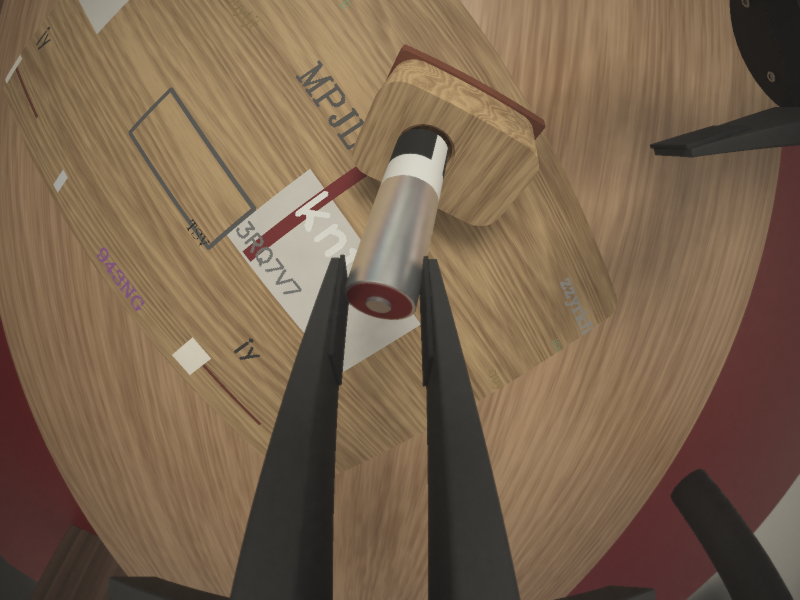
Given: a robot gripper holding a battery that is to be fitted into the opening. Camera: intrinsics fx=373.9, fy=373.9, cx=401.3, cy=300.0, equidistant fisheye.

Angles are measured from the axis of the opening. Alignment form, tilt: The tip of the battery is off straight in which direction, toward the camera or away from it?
The tip is off straight by 7° toward the camera.
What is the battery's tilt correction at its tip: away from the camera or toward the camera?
The tip needs 7° away from the camera.
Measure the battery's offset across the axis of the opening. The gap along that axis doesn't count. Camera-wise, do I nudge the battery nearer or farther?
farther
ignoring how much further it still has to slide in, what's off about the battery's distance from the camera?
it's too close
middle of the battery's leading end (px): x=421, y=150
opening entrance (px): x=425, y=150
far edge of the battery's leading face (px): x=416, y=168
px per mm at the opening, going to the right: 2.4
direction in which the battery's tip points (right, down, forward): [0.20, -0.85, 0.49]
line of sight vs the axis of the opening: 31°
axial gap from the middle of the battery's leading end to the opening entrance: 8.8 mm
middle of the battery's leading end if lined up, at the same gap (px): x=421, y=161
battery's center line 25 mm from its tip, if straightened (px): x=410, y=185
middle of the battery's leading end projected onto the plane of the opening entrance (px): x=425, y=139
